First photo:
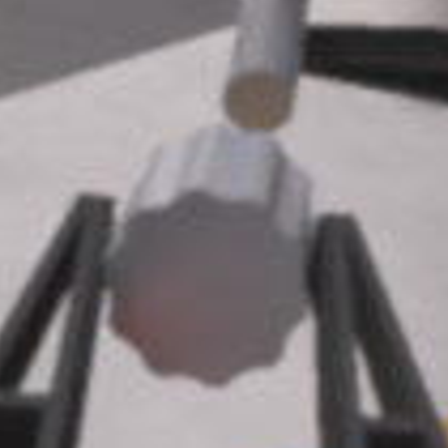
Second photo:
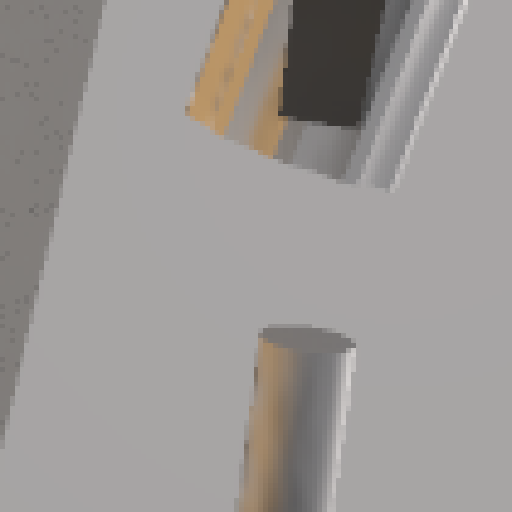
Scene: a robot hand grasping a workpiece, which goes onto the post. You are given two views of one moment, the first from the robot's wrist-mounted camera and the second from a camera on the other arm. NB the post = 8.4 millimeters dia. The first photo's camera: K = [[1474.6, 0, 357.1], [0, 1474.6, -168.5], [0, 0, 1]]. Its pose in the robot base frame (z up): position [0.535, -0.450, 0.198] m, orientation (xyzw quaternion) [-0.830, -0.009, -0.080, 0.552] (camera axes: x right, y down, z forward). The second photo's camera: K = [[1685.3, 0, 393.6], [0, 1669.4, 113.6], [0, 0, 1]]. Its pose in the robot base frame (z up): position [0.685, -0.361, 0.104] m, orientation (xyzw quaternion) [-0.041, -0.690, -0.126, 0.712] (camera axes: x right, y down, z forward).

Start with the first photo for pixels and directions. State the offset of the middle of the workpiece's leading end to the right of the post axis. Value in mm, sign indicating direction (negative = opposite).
-1.3

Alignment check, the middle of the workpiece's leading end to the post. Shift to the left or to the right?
Right

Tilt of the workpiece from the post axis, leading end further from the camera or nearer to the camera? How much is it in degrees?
13° further

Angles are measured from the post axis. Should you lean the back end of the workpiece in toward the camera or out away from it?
away

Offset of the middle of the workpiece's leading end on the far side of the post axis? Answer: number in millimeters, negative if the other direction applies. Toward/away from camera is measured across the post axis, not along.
3.6
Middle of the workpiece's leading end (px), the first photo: (224, 212)
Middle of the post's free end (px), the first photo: (258, 102)
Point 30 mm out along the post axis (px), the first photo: (226, 271)
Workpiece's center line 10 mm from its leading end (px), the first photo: (214, 253)
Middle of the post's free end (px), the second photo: (307, 339)
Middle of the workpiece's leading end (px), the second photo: (292, 147)
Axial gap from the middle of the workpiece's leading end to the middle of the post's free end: 16.3 mm
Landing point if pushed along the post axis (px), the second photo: (268, 329)
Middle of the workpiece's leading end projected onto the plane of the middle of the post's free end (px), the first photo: (241, 126)
